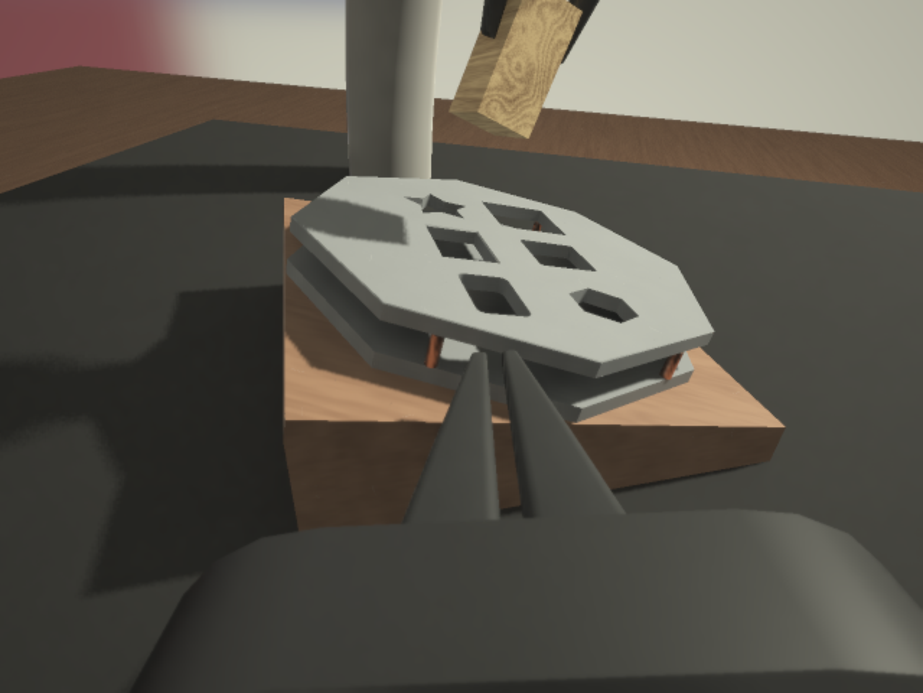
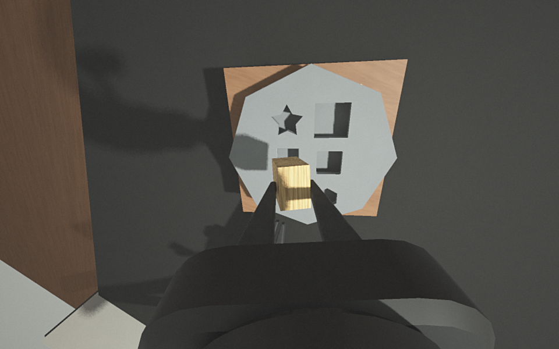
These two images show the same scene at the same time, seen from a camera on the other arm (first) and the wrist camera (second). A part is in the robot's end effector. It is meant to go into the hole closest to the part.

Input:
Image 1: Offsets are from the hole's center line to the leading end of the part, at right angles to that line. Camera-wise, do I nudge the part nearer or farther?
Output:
nearer

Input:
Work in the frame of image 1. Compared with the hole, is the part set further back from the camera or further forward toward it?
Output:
Further back

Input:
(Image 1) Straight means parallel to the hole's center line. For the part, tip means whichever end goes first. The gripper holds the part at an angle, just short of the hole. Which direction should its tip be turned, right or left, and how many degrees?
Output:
Right, 9 degrees

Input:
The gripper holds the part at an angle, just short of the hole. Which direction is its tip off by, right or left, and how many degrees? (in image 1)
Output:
Left, 9 degrees

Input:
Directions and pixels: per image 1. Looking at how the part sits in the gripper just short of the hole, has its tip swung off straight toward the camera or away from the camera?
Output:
Its tip has swung 16° toward the camera.

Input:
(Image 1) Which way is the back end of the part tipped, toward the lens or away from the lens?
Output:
Away from the lens

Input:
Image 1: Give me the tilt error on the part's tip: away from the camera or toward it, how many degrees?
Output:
Toward the camera, 16°

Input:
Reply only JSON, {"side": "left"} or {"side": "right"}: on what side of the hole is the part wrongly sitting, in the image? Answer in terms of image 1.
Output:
{"side": "left"}

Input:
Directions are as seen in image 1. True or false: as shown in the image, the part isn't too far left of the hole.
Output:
False
